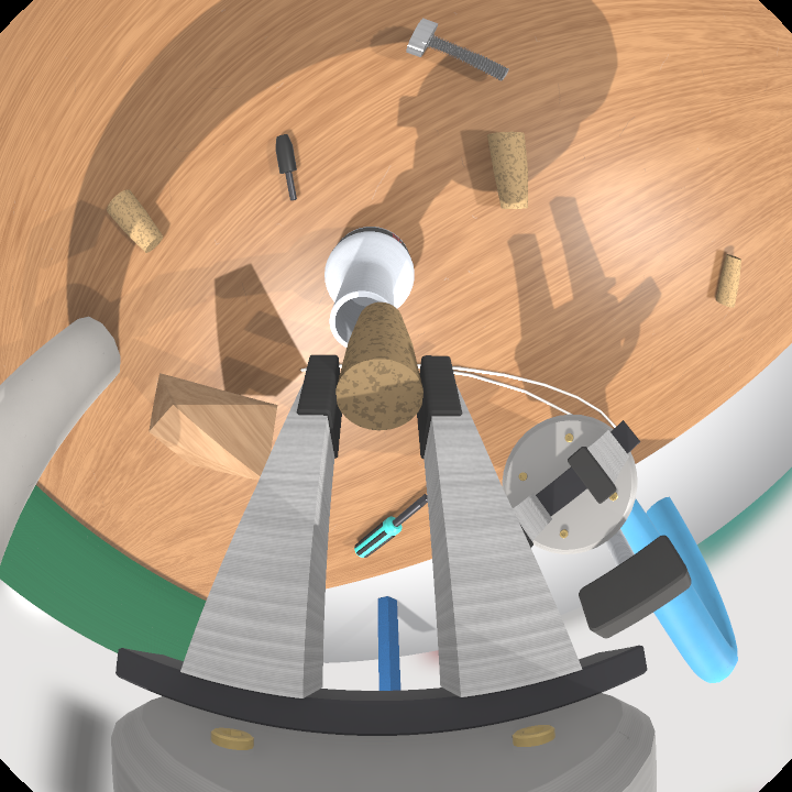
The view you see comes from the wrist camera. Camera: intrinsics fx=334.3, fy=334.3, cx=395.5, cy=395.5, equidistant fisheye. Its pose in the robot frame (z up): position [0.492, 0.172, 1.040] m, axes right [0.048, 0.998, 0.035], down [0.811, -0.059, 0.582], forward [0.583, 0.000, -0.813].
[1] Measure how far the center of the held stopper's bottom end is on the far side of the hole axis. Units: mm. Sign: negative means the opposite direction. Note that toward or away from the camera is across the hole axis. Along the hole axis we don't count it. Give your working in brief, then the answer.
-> Tip at [380, 322], hole at [362, 323]
Gap along the axis ≈ 2.8 mm
Pushed straight in, it lands at [380, 319]
Its miss has a component of 4.3 px to the near side
Scale that way ≈ 2.53 px/mm
Offset = 4.3 / 2.53 = 1.7 mm
=> -1.7
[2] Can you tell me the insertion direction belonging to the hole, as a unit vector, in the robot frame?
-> [0.00, 0.00, -1.00]
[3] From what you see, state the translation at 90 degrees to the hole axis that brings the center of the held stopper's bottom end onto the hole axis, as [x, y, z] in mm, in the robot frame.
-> [0.7, -6.6, 0.0]
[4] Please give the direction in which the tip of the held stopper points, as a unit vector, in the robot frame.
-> [0.00, 0.00, -1.00]
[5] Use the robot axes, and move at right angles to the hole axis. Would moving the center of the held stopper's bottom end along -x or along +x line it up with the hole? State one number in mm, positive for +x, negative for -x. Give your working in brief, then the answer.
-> Move right ≈ -6.4 mm, along [0.15, 0.99, 0.00]
Move to the far side ≈ 1.7 mm, along [0.99, -0.15, 0.00]
x: -6.4 × 0.15 + 1.7 × 0.99 = 0.7 mm
=> 0.7
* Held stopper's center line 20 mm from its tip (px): [380, 348]
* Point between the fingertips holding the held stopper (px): [379, 380]
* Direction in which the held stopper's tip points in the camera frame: [-0.04, -0.58, 0.81]
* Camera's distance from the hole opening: 12.2 cm
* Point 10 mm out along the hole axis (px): [360, 334]
